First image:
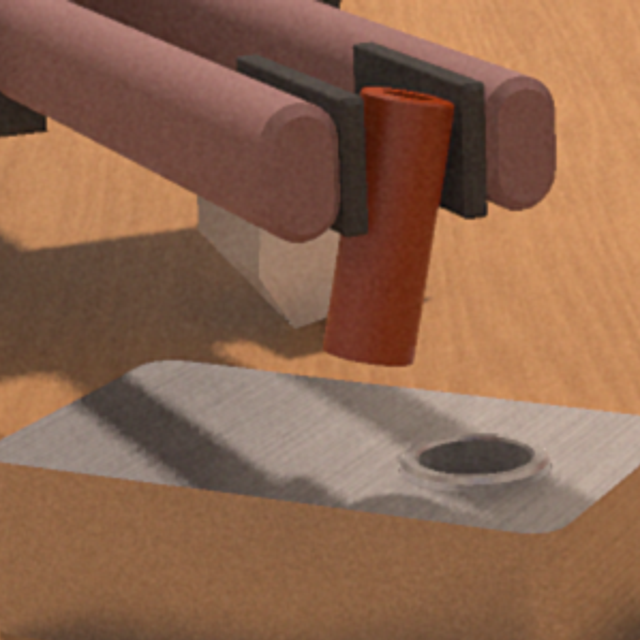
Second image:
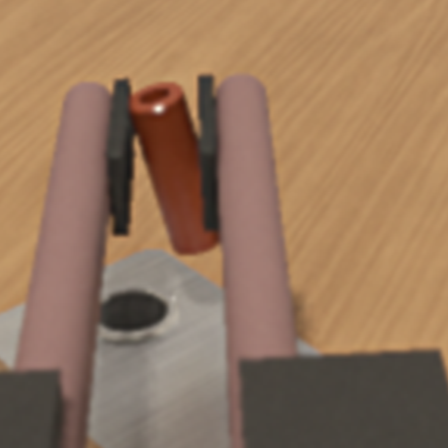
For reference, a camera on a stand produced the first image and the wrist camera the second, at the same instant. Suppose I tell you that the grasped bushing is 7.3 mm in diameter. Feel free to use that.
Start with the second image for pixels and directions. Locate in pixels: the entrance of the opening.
[131, 310]

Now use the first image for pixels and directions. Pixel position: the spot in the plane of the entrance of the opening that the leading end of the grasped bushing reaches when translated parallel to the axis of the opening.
[373, 474]

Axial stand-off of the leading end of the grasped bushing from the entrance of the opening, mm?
10.0 mm

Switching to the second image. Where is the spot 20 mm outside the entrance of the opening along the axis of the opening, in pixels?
[121, 171]

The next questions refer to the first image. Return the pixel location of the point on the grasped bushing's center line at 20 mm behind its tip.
[407, 105]

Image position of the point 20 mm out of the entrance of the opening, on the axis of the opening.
[468, 217]

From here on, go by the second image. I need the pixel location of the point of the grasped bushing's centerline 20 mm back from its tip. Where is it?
[155, 101]

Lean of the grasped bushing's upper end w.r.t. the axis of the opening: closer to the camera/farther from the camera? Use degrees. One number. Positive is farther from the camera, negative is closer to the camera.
-0.2

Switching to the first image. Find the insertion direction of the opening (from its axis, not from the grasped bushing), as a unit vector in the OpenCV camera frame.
[0.00, 0.94, 0.35]

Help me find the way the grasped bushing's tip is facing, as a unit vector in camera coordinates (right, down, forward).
[-0.17, 0.96, 0.22]

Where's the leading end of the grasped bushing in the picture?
[368, 355]

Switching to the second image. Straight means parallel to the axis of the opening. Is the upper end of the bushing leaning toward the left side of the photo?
Yes

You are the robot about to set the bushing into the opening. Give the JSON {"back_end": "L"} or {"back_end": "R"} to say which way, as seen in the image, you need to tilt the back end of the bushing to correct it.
{"back_end": "R"}

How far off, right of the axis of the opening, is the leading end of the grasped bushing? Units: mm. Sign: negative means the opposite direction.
9.2

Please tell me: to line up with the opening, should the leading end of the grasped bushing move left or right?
left

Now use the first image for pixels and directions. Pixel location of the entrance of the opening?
[474, 455]

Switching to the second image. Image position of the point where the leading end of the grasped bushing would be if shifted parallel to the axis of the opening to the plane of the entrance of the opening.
[202, 306]

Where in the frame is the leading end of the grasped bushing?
[198, 238]

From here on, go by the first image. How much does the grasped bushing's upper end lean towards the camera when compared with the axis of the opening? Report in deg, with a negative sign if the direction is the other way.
-6.2

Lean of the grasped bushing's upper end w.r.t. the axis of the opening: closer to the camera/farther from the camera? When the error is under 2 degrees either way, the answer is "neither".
farther
